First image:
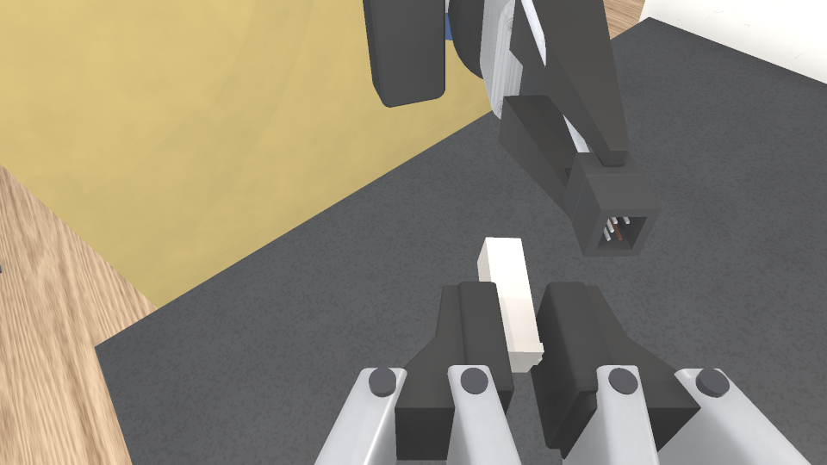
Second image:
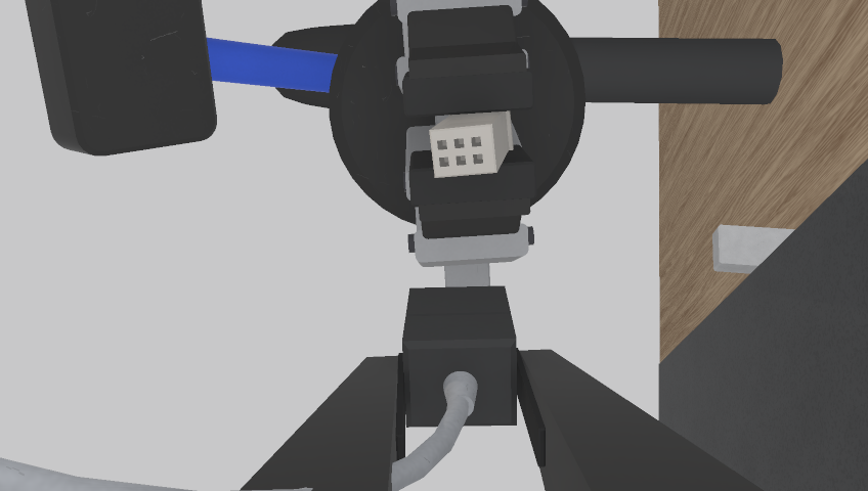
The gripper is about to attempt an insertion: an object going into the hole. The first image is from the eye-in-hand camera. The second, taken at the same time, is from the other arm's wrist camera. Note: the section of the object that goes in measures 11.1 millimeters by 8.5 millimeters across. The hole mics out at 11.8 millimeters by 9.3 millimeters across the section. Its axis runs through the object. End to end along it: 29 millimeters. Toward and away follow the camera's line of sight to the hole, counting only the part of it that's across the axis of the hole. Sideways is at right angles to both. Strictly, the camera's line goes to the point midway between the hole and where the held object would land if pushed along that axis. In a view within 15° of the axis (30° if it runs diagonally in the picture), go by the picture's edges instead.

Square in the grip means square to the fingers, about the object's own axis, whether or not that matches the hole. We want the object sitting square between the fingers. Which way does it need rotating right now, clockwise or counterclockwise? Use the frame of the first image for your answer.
It needs rotating counterclockwise, by 3°.
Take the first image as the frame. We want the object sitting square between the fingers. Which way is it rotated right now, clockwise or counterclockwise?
Right now it's rotated clockwise, by 3°.
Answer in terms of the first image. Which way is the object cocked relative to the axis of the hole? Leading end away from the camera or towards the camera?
towards
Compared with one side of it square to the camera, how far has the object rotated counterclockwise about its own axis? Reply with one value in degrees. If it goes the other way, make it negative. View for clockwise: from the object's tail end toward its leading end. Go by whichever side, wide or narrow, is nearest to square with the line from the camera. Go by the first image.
-17
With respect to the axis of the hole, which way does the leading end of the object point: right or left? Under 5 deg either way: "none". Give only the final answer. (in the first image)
none
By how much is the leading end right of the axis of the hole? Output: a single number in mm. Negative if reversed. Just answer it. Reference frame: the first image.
-29.1
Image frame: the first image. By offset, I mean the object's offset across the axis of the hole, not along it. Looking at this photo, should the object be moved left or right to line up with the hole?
It should be moved right.
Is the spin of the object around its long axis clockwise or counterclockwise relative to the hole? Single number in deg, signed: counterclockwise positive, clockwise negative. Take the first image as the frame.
-5
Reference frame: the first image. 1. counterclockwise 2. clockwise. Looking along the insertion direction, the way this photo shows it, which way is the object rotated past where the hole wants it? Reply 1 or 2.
2
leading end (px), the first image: [498, 249]
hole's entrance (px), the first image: [620, 234]
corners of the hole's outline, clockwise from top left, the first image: [608, 217], [647, 216], [631, 249], [595, 250]
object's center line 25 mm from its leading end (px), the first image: [512, 346]
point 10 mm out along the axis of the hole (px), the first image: [634, 264]
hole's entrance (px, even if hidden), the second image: [458, 324]
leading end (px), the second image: [462, 151]
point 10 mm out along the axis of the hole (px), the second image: [457, 304]
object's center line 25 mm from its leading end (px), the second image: [479, 132]
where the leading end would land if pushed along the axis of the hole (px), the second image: [463, 154]
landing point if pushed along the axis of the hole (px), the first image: [496, 240]
